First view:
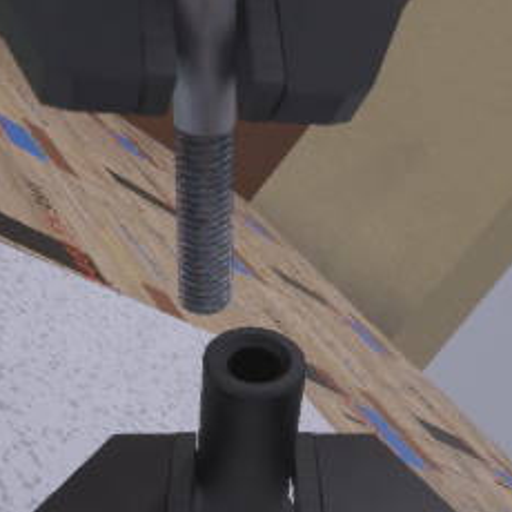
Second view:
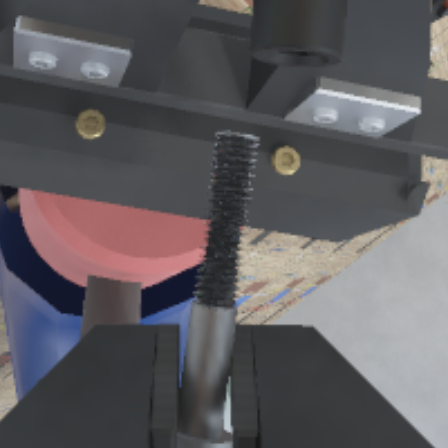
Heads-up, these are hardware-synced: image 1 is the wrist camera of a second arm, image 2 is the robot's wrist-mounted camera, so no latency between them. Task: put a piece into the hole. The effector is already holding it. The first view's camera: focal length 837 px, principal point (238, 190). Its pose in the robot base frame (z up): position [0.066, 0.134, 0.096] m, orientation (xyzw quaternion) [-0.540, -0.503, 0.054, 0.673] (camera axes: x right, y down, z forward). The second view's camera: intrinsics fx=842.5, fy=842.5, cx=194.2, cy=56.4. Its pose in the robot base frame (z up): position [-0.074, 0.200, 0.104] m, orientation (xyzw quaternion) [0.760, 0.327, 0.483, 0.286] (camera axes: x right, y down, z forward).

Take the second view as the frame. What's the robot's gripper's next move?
Swing the piece's back end 3 deg right, pivoting on its tip. Move the piece 6 mm right and 1 mm closer to the camera. Then push it straight in.
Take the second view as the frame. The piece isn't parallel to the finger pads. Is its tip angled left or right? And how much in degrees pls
8 deg right
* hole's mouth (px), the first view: (255, 357)
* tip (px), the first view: (205, 299)
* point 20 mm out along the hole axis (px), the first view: (272, 183)
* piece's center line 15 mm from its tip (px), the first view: (204, 155)
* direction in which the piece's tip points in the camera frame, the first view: [-0.02, 0.85, 0.52]
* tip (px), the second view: (237, 134)
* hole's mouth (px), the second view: (296, 58)
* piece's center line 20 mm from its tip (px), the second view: (212, 324)
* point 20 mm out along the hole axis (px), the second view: (282, 245)
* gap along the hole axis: 9 mm
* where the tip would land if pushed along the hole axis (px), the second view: (244, 56)
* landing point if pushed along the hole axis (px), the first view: (201, 371)
